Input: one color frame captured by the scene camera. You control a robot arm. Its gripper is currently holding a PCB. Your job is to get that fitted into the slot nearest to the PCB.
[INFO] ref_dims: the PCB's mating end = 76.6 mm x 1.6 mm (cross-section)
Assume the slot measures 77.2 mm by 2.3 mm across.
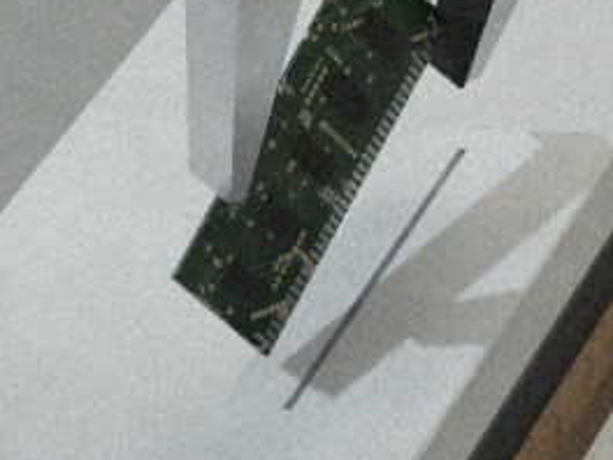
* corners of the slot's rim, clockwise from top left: [456, 151], [465, 152], [293, 406], [284, 405]
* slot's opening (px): [377, 275]
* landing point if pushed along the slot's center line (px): [386, 251]
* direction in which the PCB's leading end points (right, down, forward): [0.51, 0.35, 0.79]
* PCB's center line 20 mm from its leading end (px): [305, 139]
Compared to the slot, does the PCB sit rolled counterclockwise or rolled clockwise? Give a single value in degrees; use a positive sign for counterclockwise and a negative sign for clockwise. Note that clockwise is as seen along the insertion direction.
-13
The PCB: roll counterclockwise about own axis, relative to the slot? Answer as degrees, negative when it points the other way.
-13
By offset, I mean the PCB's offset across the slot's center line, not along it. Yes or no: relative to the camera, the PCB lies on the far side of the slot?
Yes
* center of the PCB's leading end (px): [357, 188]
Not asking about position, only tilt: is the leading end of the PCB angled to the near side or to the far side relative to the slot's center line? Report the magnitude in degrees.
15 degrees to the far side
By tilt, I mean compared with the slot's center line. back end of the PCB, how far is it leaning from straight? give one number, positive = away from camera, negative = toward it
-15°
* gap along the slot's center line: 16.5 mm
